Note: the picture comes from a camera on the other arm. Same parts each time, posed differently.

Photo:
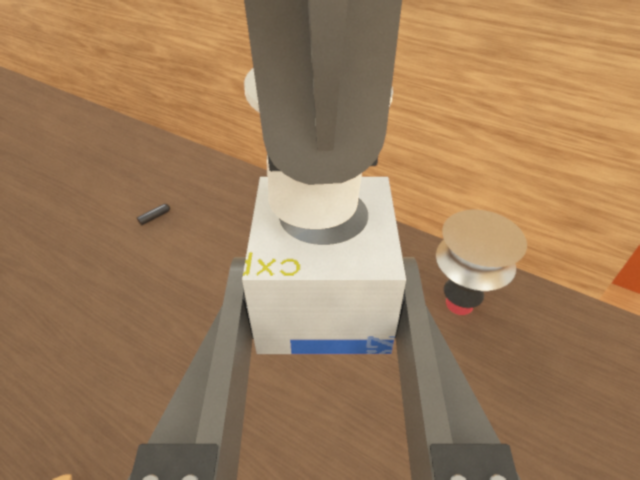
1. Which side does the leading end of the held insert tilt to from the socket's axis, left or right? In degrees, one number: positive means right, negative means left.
-3
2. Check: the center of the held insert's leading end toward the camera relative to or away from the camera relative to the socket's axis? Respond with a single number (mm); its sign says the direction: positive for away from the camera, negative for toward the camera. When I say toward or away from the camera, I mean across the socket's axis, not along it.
-0.2
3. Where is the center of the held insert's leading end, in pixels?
[313, 199]
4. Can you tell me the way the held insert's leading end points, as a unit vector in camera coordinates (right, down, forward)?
[-0.06, 0.71, 0.70]

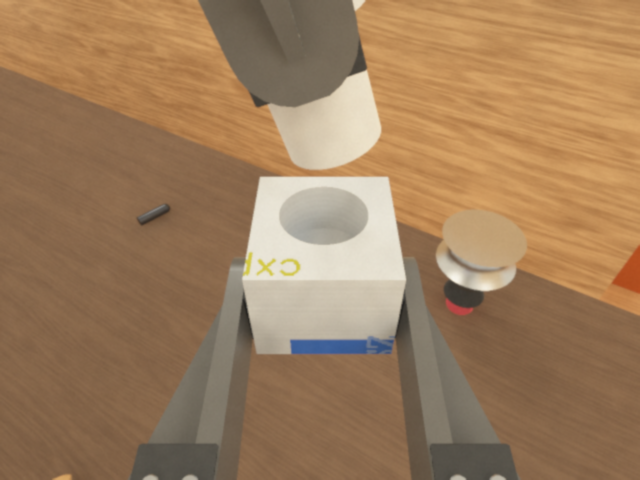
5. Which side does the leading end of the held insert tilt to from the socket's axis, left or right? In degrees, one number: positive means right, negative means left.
18
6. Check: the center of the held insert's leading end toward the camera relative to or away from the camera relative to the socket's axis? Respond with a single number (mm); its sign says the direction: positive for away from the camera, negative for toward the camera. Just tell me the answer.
4.1
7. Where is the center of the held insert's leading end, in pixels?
[334, 139]
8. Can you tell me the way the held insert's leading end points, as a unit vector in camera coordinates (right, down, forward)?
[0.30, 0.68, 0.67]

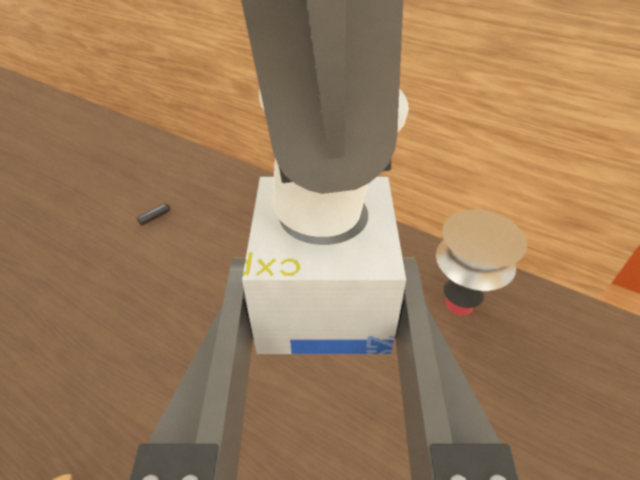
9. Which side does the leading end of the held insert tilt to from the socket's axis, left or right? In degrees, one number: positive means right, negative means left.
-8
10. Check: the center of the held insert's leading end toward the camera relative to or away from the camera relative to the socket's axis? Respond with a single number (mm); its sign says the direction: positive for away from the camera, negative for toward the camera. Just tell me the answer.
-1.6
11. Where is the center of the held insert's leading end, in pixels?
[316, 204]
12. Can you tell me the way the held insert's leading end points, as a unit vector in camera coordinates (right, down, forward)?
[-0.13, 0.67, 0.73]

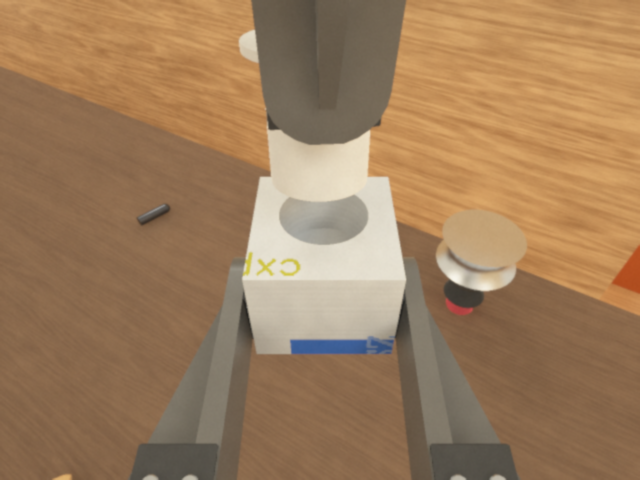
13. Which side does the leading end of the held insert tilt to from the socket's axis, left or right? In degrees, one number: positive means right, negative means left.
0
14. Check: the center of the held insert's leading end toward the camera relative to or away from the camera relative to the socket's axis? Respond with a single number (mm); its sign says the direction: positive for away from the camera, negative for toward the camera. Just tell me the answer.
-2.9
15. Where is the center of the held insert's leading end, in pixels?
[319, 176]
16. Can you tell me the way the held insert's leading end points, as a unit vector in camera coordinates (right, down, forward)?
[0.00, 0.80, 0.61]

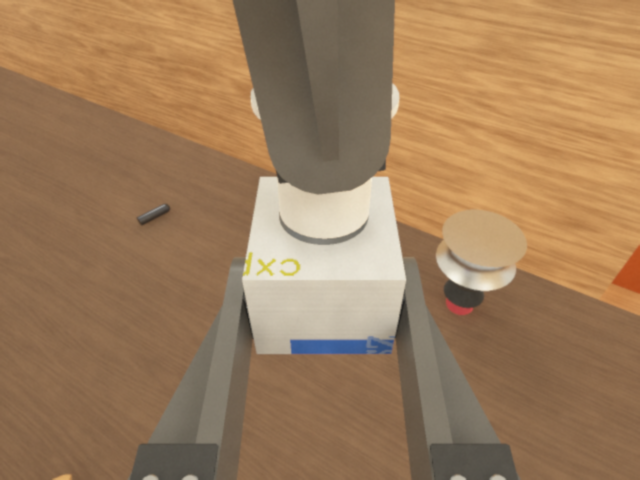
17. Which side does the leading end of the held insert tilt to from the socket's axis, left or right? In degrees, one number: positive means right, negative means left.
0
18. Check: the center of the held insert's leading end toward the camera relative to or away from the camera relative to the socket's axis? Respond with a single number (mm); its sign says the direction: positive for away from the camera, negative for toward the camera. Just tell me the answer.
-2.5
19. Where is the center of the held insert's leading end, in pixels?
[324, 208]
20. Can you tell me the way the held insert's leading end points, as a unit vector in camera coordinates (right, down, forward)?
[0.00, 0.73, 0.68]

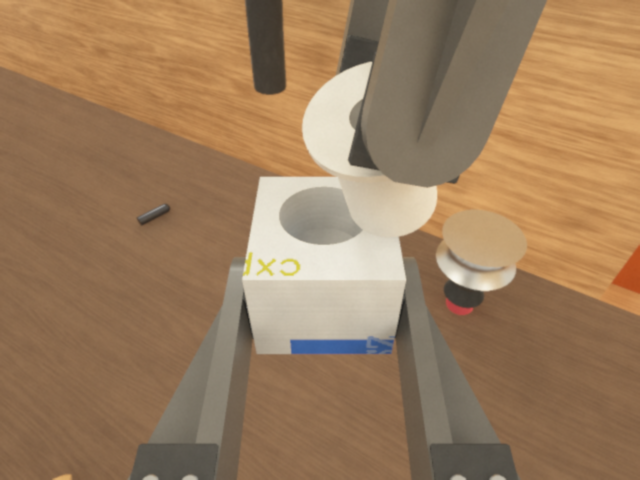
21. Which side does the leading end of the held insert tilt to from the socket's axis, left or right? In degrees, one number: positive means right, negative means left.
12
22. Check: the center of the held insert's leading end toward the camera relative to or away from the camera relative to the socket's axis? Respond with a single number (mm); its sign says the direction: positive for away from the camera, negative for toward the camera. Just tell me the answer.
2.6
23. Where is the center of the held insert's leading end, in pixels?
[391, 198]
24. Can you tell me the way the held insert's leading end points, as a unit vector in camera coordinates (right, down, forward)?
[0.23, 0.46, 0.86]

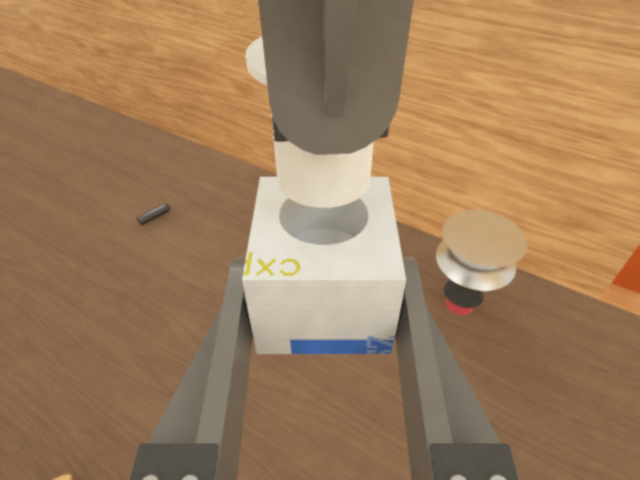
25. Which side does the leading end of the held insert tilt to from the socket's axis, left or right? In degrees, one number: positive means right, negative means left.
0
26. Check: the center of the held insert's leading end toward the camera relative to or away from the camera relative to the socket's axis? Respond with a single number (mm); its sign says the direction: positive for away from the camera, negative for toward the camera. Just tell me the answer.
0.0
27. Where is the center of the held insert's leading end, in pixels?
[323, 178]
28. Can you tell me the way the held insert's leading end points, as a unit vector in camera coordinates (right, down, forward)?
[0.00, 0.71, 0.70]

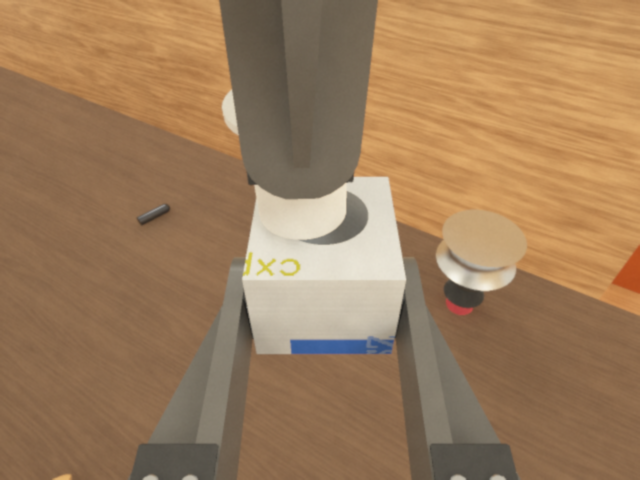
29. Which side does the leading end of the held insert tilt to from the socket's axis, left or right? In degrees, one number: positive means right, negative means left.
1
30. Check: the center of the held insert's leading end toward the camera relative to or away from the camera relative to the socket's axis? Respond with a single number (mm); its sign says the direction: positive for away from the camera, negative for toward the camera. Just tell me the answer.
0.2
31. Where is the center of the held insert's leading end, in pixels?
[302, 209]
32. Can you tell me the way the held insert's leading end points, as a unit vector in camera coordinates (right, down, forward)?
[0.03, 0.71, 0.71]
